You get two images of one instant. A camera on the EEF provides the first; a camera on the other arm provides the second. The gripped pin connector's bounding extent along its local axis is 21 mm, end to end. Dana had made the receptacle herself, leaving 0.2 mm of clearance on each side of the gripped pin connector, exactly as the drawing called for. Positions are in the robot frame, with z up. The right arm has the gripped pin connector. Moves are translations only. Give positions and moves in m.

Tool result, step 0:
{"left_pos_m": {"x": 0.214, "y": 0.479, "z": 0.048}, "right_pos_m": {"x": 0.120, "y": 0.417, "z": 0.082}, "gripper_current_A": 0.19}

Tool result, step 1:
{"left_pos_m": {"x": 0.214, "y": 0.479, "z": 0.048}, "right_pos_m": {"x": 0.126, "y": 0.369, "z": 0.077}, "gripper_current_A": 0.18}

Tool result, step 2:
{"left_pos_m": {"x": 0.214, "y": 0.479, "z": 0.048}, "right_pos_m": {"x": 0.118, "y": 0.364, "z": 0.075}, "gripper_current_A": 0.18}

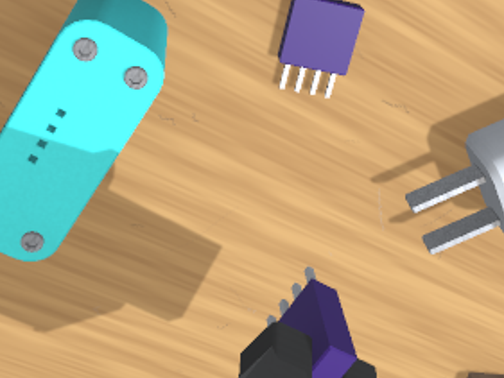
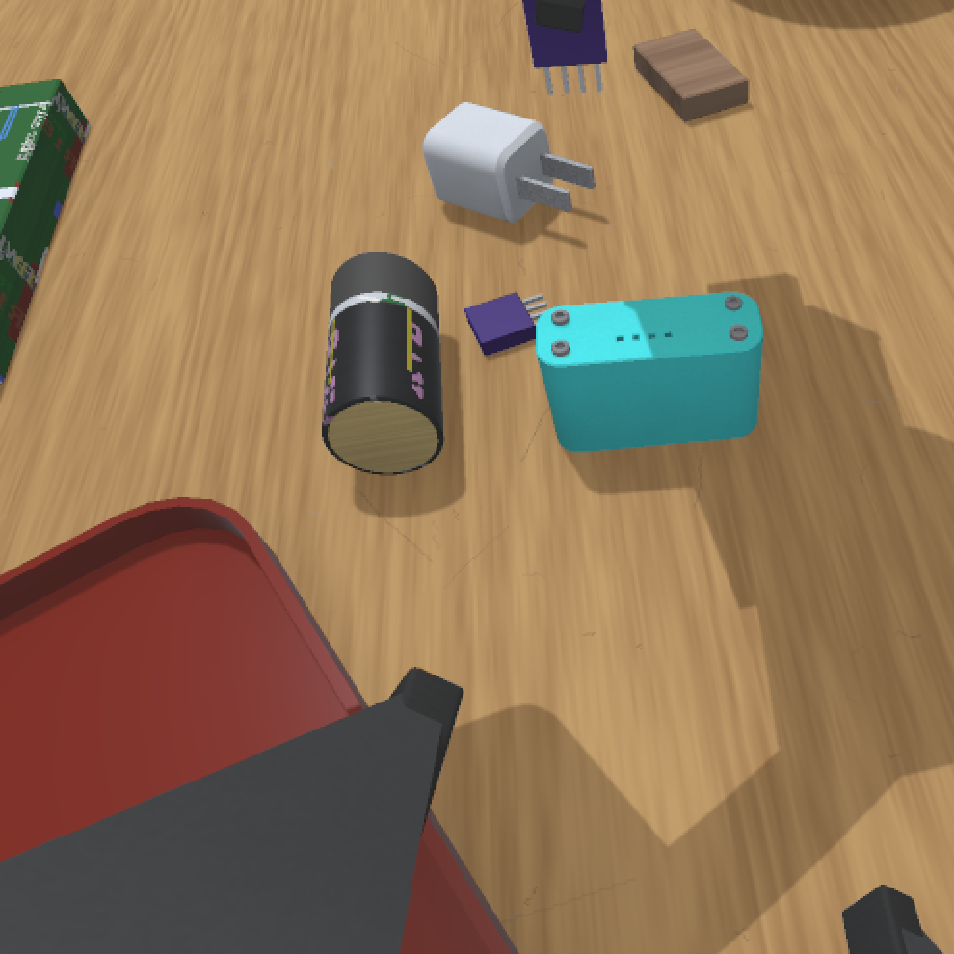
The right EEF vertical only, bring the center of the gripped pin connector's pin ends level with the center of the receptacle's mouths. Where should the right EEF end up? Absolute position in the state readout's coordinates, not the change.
{"x": 0.118, "y": 0.364, "z": 0.044}
